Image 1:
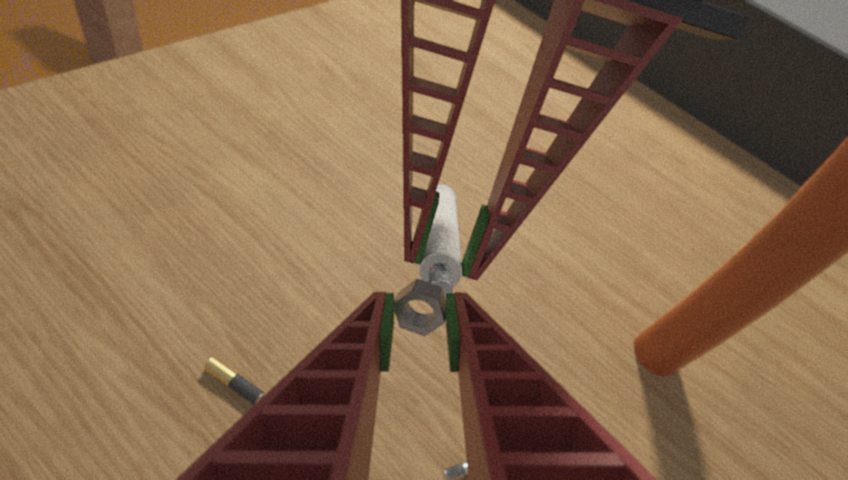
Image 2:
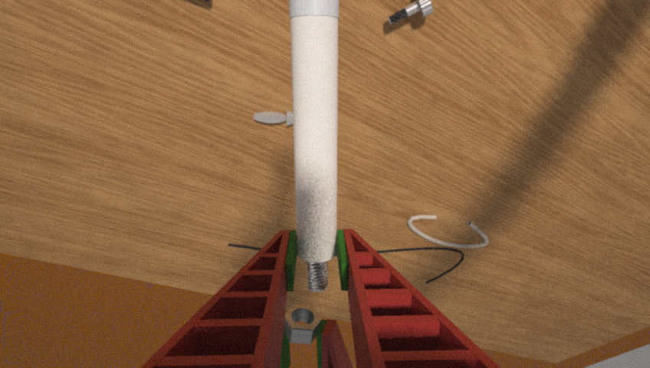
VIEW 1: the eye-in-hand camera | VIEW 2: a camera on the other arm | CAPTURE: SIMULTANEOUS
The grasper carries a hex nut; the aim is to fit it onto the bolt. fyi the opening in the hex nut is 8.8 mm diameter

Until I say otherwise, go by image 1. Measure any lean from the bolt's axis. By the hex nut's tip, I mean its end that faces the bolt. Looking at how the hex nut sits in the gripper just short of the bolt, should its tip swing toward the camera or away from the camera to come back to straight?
Its tip should swing 4° away from the camera.

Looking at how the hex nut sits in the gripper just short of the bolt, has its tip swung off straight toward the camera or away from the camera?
Its tip has swung 4° toward the camera.

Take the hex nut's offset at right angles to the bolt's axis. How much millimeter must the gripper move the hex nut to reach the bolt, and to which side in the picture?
4.9 mm to the right

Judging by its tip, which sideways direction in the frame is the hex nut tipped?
Right

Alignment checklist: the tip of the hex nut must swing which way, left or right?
left

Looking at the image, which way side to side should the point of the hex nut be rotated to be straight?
Left

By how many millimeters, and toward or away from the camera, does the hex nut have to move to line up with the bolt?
3.1 mm away from the camera.

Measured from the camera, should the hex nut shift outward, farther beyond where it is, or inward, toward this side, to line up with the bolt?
Outward

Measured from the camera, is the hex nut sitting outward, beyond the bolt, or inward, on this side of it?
Inward
